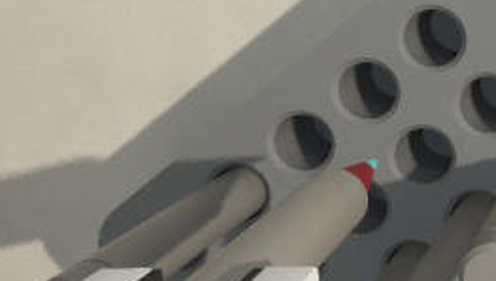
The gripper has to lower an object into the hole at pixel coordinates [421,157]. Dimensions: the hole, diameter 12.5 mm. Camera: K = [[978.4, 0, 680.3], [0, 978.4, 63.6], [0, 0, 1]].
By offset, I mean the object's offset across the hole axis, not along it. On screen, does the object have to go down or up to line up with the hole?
Down
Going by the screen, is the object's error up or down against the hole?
The error is up on the screen.
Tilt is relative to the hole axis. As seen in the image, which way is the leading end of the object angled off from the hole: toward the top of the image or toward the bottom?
top
